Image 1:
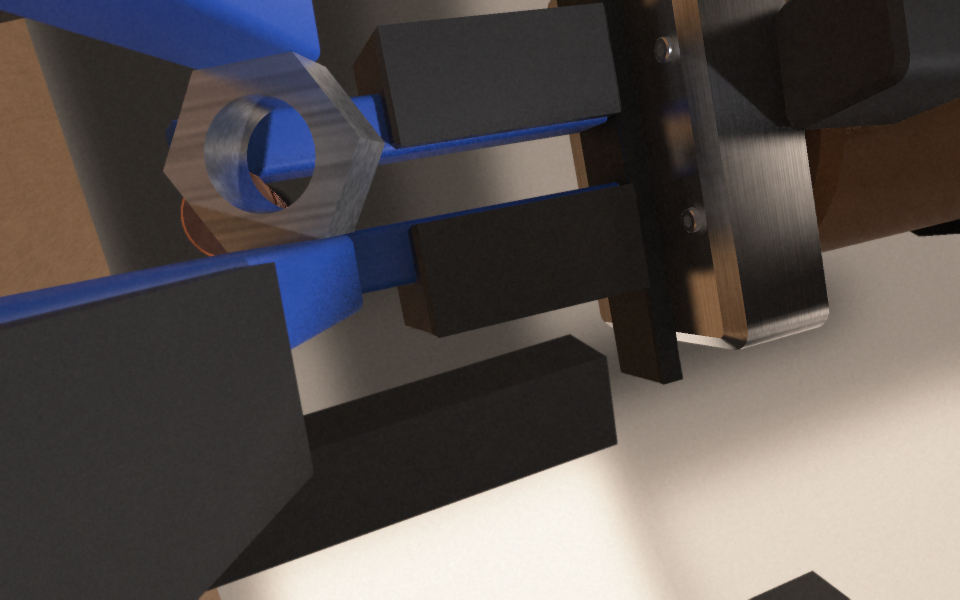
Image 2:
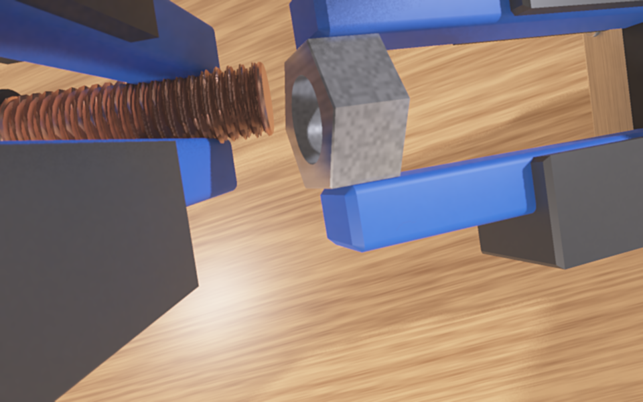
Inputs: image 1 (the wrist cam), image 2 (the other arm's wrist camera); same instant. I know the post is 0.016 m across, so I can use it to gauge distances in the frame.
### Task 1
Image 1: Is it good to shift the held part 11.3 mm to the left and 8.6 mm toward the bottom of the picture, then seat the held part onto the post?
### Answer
Not yet. Tilt the held part's back end 19.4° to the right and 4.6° toward the top of the picture, pivoting on its leading end. Then make that move, and slide it straight on.
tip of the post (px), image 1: [229, 214]
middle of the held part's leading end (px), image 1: [296, 158]
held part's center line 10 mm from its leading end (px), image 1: [269, 155]
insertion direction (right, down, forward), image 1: [-0.19, -0.07, 0.98]
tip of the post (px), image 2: [268, 98]
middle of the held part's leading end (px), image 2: [305, 120]
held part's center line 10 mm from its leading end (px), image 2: [354, 114]
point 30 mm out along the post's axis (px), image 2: [410, 78]
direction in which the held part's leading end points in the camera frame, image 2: [-0.93, 0.18, -0.31]
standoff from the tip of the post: 7.5 mm
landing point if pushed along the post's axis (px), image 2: [265, 126]
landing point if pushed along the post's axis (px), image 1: [298, 163]
